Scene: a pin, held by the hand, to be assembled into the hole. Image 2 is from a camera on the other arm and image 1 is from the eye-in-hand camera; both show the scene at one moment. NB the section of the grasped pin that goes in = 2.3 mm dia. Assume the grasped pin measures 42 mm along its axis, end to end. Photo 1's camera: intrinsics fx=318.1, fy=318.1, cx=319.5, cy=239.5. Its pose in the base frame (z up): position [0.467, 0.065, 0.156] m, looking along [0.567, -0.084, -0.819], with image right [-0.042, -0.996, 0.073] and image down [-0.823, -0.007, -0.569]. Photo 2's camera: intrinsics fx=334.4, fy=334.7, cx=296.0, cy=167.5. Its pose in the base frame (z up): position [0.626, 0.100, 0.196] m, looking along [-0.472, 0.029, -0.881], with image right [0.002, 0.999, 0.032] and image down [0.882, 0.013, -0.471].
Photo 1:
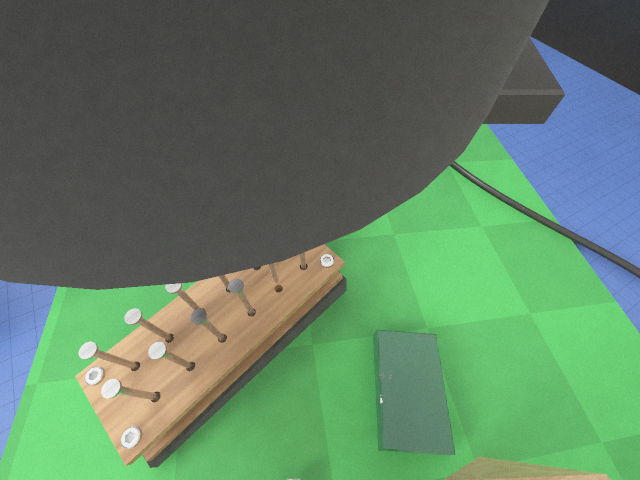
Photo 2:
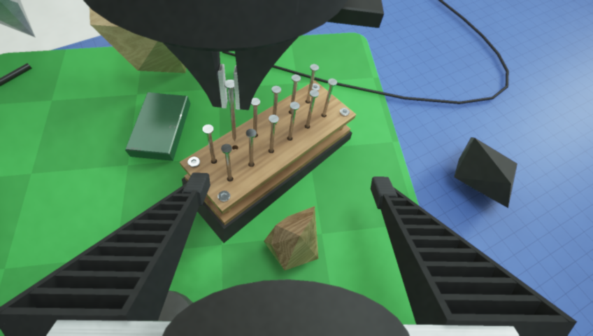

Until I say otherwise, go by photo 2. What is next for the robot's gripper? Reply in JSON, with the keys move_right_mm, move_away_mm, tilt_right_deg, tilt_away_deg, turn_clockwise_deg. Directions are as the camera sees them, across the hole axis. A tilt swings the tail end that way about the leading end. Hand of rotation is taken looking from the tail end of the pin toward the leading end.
{"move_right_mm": 0.0, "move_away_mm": 0.0, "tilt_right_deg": 0, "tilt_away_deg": 0, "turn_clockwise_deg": 0}
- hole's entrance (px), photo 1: (278, 288)
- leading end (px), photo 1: (277, 282)
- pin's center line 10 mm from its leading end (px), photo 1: (273, 272)
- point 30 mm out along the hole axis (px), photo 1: (268, 255)
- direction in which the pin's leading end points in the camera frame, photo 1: [0.00, 0.51, 0.86]
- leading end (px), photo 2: (234, 141)
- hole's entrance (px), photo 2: (235, 147)
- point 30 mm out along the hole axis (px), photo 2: (232, 111)
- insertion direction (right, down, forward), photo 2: [-0.11, 0.53, 0.84]
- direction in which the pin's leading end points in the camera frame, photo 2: [-0.11, 0.53, 0.84]
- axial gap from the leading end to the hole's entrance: 6 mm
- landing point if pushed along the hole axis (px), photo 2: (235, 147)
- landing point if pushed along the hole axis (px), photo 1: (278, 288)
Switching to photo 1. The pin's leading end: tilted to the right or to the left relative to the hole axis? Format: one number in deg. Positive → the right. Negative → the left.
0.1
